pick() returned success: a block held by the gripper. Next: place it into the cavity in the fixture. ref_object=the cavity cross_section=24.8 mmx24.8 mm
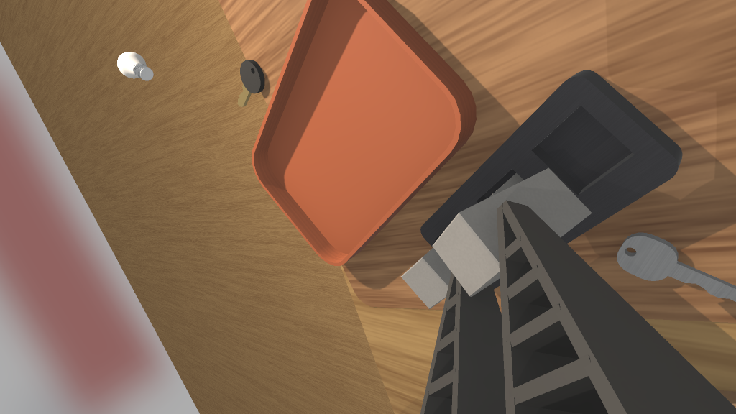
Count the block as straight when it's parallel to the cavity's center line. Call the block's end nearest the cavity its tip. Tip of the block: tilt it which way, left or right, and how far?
14.3° to the left

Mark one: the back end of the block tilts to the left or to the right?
left

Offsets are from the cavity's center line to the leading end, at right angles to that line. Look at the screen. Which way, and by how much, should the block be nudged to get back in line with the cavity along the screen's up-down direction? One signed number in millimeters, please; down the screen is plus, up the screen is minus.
-11.2 mm

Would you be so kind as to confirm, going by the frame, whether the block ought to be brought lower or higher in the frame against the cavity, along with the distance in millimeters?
Higher, 11.2 mm

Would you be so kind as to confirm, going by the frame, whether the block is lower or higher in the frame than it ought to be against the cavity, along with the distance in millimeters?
Lower, 11.2 mm

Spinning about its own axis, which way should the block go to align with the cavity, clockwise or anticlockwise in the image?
It should go clockwise.

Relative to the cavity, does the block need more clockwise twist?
Yes.

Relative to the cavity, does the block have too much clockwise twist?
No.
